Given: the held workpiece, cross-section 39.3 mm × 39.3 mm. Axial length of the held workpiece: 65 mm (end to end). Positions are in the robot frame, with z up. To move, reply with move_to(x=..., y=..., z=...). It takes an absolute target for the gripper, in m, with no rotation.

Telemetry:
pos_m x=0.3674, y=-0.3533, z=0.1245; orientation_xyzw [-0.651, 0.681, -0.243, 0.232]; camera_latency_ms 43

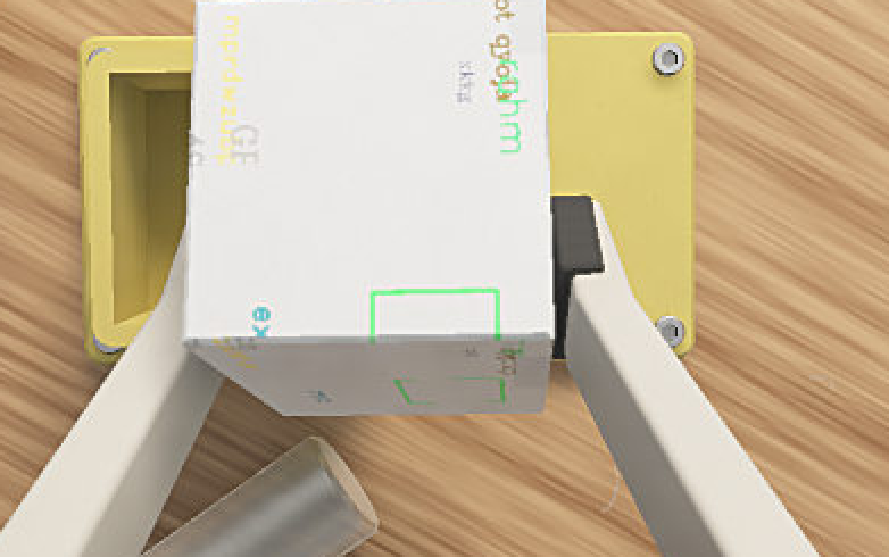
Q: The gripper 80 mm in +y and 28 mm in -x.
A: move_to(x=0.3394, y=-0.2733, z=0.1245)
